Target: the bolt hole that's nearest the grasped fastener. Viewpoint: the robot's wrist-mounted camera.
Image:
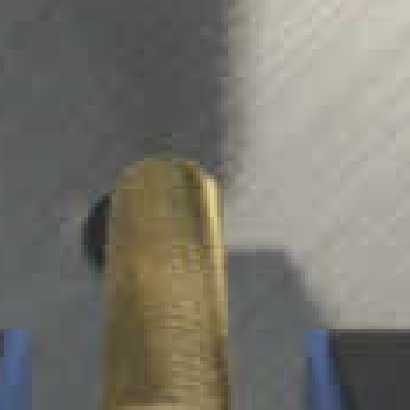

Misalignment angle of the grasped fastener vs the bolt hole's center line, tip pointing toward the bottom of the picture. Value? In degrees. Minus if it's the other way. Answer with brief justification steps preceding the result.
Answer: Tip at (165,205)
20 mm back along its center line: (165,331)
If it were straight, that would be at (164,269)
The difference has a component of 63.7 px toward the bottom of the picture
At about 15.66 px/mm, that's 63.7 / 15.66 = 4.1 mm
Its rear end leans asin(4.1 / 20) = 12° that way, so its tip points toward the top of the picture
Final answer: -12
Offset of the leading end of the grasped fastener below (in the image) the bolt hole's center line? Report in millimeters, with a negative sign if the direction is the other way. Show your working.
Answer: Tip at (165,205), bolt hole at (137,241)
Gap along the axis ≈ 9.6 mm
Pushed straight in, it lands at (165,179)
Its miss has a component of 61.4 px toward the top of the picture
Scale that way ≈ 13.09 px/mm
Offset = 61.4 / 13.09 = 4.7 mm
Final answer: -4.7
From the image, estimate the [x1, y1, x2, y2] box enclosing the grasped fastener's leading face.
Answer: [111, 155, 219, 254]
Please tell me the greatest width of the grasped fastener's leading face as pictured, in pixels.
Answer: 109
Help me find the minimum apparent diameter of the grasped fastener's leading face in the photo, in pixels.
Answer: 99
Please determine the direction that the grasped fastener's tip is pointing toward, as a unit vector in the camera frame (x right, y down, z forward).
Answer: [0.00, -0.40, 0.92]
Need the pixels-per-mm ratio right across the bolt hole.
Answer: 13.3
